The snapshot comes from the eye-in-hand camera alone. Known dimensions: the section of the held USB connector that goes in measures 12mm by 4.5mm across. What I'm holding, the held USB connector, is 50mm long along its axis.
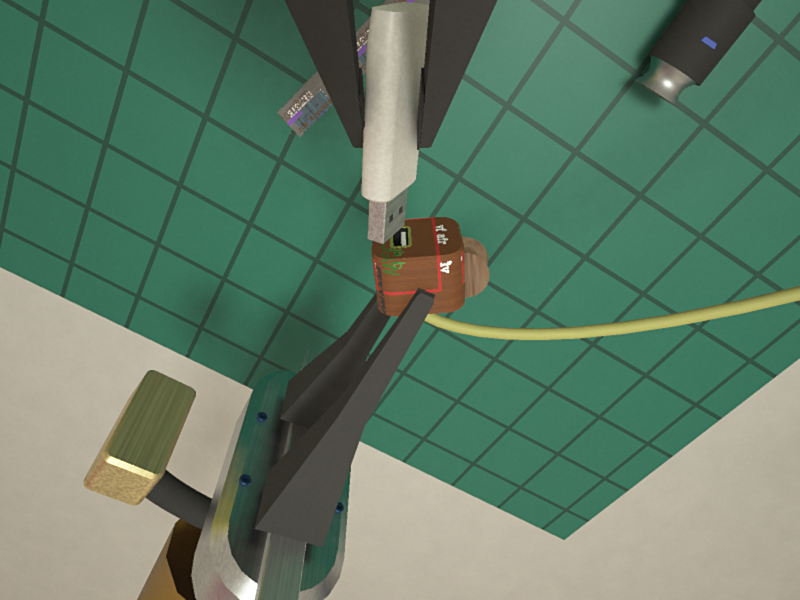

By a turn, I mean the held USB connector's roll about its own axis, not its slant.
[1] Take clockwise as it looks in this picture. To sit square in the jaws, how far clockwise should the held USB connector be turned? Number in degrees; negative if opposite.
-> -27
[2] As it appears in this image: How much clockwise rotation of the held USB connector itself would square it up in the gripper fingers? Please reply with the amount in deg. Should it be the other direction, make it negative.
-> -27
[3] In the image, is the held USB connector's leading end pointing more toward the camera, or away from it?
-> Away
